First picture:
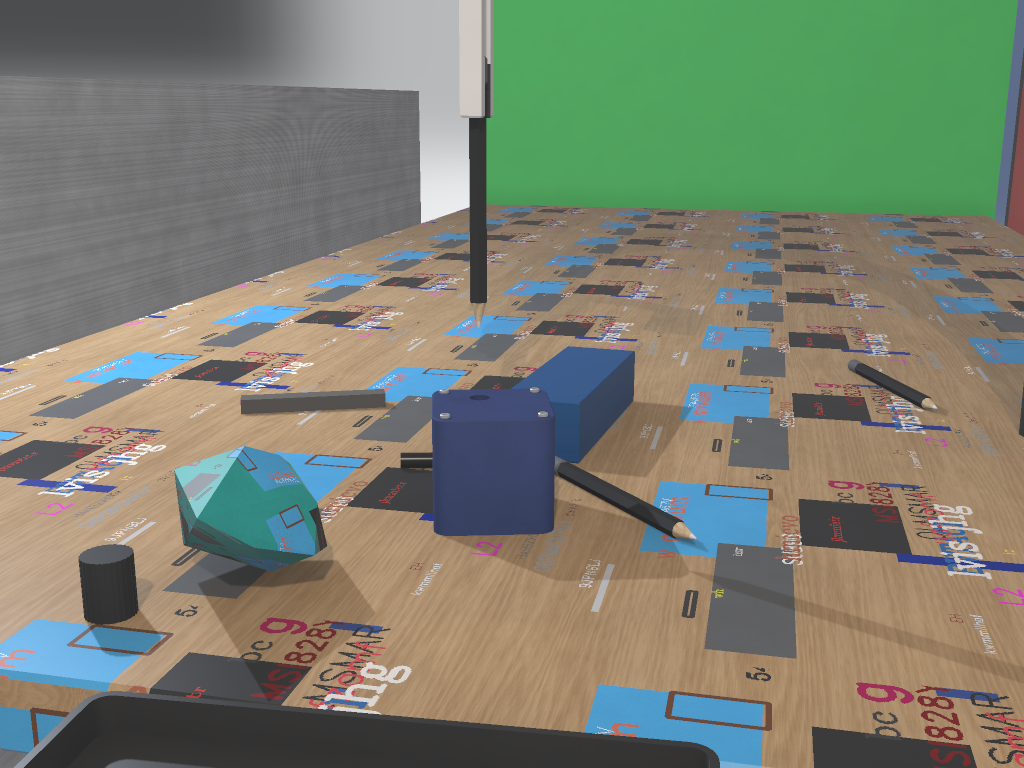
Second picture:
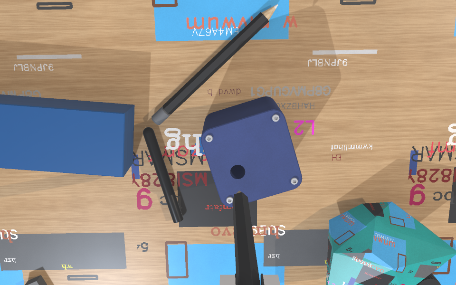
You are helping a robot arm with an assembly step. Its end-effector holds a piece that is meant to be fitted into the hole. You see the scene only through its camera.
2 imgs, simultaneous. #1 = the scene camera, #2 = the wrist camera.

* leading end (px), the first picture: (478, 327)
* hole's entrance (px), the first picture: (479, 397)
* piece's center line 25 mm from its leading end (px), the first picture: (478, 270)
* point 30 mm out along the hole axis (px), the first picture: (479, 331)
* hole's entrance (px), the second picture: (237, 172)
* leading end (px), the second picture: (239, 191)
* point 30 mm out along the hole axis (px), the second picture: (239, 189)
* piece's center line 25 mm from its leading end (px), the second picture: (241, 209)
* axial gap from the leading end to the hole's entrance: 32 mm
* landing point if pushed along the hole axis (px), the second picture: (237, 172)
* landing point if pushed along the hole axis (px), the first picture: (478, 397)
